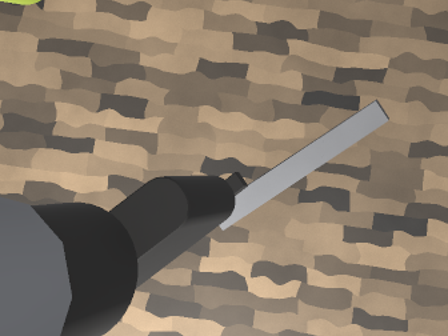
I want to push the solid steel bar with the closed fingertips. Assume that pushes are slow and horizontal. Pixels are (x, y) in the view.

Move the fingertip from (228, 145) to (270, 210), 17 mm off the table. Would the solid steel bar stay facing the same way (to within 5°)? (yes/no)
no
